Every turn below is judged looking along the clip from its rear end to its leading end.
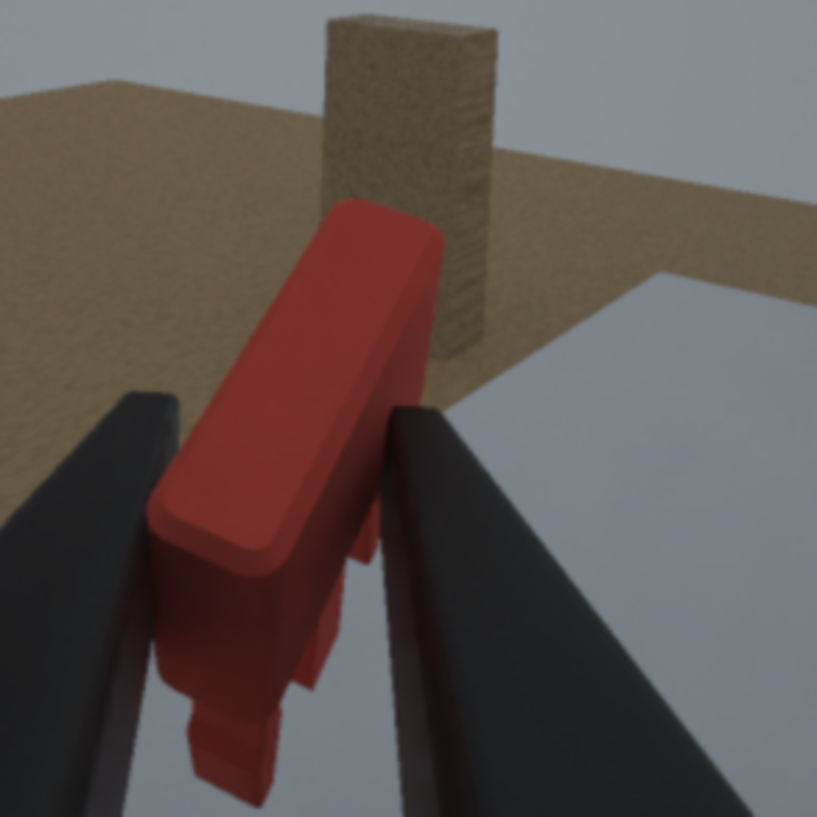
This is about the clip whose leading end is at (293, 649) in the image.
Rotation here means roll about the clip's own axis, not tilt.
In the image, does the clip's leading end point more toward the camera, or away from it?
away

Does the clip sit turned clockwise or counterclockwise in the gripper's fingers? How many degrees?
22.9 deg clockwise
